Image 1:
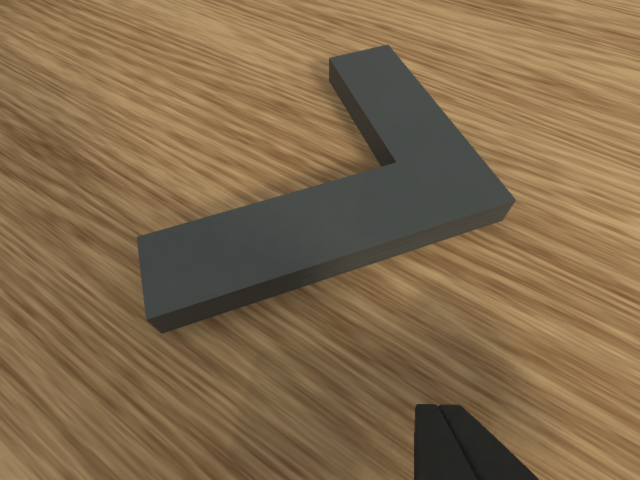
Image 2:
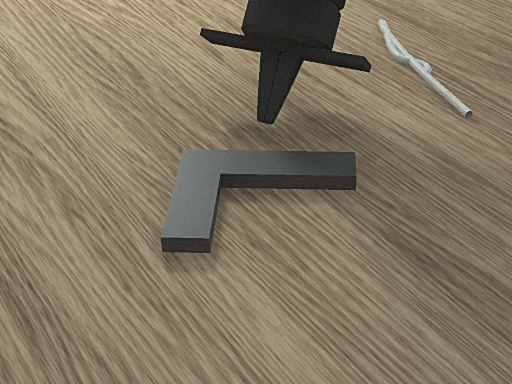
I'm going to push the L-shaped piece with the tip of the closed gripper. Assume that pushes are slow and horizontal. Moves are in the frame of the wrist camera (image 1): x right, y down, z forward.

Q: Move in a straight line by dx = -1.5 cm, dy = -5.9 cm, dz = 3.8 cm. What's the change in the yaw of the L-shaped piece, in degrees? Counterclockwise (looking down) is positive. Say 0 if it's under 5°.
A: 0
